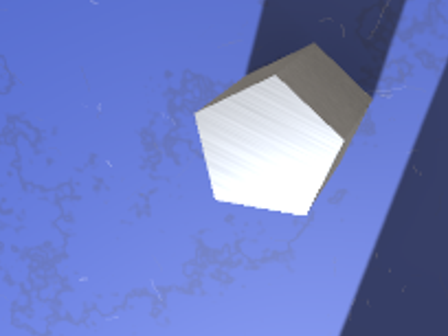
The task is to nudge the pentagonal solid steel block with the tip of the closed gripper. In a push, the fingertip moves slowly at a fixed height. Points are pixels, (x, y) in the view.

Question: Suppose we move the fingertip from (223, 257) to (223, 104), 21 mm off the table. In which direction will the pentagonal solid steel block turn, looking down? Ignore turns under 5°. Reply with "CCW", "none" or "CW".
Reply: CW
